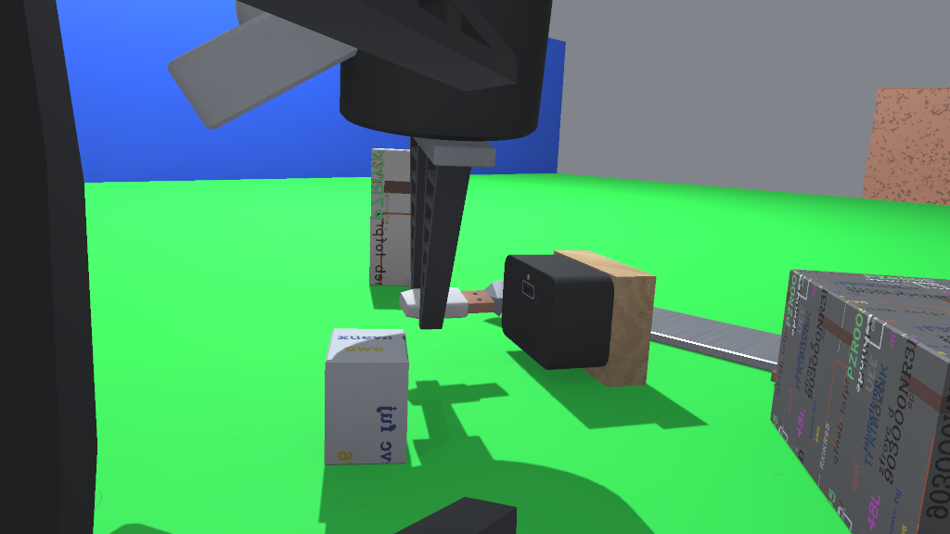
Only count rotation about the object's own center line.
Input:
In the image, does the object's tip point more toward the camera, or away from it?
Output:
Away
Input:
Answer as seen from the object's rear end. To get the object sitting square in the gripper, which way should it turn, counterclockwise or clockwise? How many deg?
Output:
2.4 deg counterclockwise
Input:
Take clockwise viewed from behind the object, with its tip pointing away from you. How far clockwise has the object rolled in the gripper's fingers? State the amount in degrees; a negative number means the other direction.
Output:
2.4
